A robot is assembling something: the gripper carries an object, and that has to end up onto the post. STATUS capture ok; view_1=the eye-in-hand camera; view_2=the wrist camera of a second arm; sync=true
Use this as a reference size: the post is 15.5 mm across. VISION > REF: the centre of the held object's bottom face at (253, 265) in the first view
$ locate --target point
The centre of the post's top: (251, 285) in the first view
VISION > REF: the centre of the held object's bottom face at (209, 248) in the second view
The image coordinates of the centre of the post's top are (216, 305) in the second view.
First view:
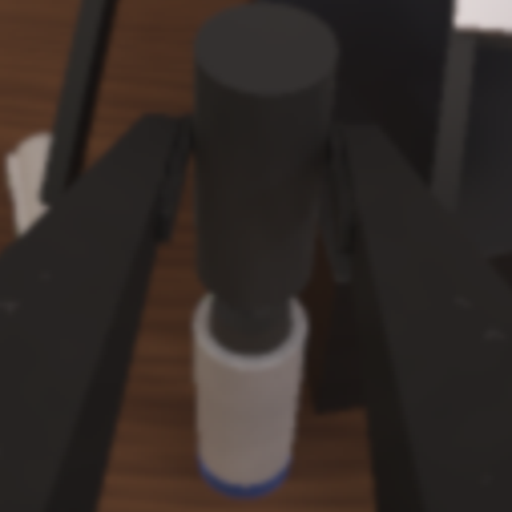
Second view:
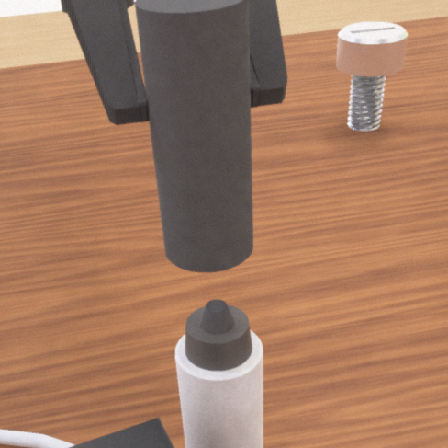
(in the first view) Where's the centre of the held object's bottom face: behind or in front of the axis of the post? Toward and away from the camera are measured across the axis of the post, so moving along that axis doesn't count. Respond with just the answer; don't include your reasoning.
In front

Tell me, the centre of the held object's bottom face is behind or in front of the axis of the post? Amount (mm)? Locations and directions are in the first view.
4.2 mm in front

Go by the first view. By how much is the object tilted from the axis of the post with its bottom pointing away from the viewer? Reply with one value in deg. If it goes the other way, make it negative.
0

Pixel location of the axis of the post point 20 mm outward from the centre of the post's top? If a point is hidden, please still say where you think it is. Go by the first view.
(254, 215)

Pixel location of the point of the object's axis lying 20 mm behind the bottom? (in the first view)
(257, 186)

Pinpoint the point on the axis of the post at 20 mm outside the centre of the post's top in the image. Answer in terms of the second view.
(211, 224)

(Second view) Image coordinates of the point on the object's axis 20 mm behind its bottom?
(202, 158)

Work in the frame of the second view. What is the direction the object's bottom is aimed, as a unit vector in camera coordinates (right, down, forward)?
[0.06, 0.77, 0.64]

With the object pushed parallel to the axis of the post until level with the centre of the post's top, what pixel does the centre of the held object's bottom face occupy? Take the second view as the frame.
(212, 294)

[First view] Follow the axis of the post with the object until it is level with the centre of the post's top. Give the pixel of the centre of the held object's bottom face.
(251, 304)
